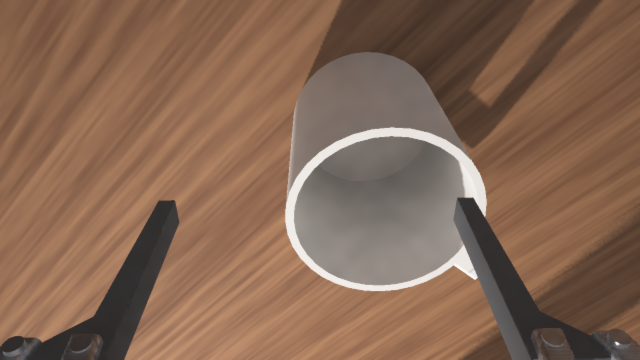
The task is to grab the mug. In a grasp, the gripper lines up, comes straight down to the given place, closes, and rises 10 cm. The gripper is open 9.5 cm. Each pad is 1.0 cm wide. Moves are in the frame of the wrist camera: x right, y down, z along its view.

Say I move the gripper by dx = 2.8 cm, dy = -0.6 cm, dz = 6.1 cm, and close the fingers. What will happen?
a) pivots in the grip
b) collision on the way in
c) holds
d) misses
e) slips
c

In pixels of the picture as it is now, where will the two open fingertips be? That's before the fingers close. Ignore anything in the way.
(276, 189) and (478, 187)

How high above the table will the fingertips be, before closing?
6.5 cm

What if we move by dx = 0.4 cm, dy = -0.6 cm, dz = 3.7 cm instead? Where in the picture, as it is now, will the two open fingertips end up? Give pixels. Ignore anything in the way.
(213, 192) and (440, 189)

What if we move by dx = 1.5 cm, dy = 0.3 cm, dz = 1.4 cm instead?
(229, 218) and (484, 215)

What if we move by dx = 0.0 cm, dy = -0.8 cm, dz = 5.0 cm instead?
(211, 185) and (423, 183)

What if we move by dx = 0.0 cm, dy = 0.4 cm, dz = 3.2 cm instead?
(201, 217) and (432, 215)

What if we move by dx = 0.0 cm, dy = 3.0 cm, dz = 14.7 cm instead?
(245, 242) and (390, 240)

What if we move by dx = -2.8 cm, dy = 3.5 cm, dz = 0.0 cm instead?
(94, 313) and (372, 309)

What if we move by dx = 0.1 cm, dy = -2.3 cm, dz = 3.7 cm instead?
(206, 150) and (432, 148)

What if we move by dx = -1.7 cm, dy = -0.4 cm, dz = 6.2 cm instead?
(181, 194) and (382, 192)
